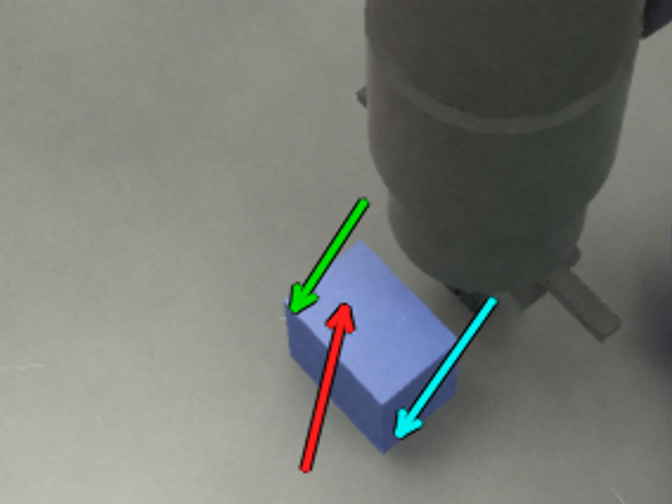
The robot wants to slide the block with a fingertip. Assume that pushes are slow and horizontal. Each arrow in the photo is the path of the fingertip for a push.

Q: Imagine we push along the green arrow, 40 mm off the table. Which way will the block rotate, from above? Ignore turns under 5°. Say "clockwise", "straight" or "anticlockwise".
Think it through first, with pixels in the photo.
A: The push goes from (363, 202) to (295, 308).
In the photo, it goes mostly down.
The center of mass is at (371, 348). Projected to the push's height, it's at (371, 327).
The push's line passes left of the center of mass.
Pushing down, left of the center of mass, turns it counterclockwise.
Answer: anticlockwise
